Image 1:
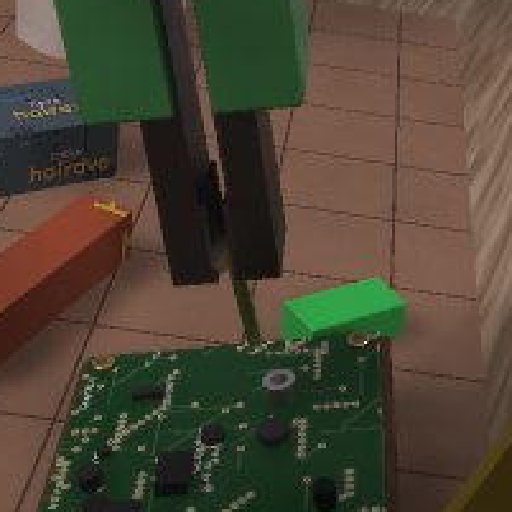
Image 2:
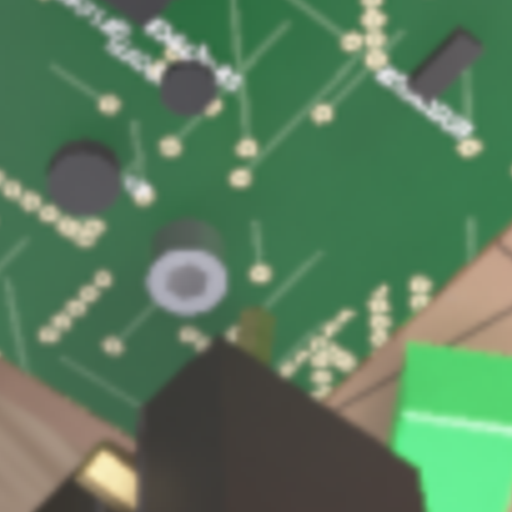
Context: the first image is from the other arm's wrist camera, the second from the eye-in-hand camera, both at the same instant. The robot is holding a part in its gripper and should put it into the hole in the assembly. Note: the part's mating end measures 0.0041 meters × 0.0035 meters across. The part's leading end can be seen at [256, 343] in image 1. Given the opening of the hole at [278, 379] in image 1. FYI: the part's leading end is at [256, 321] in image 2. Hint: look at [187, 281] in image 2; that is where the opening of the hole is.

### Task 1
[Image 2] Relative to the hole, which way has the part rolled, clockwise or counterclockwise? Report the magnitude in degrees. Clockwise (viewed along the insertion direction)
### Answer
Unclear from this view: probably between 13.0° clockwise and 25.0° counterclockwise. A closer look or another angle would help.
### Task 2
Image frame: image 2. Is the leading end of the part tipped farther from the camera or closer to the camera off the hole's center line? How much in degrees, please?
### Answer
Unclear from this view: probably between 15.0° closer and 15.0° farther. I'd look again from closer, or from another side.
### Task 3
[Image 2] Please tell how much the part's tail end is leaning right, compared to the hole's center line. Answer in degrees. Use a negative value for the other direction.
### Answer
-6.4
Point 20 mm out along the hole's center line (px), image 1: [268, 313]
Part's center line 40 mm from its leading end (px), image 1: [224, 223]
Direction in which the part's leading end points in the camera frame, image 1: [0.13, 0.79, 0.60]
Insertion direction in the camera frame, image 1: [0.10, 0.89, 0.45]
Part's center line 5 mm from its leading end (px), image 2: [253, 346]
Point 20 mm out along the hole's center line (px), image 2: [189, 404]
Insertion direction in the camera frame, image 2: [-0.01, -0.50, 0.87]
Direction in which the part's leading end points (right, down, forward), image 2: [0.11, -0.37, 0.92]
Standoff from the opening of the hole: 0.8 cm
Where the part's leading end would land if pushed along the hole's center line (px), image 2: [253, 275]
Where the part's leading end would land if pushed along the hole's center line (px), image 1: [260, 369]
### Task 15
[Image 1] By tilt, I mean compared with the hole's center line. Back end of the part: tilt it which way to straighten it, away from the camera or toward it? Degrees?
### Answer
Away from the camera, 9.9°
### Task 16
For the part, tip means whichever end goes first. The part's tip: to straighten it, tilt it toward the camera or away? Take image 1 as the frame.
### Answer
Toward, by 9.9°.
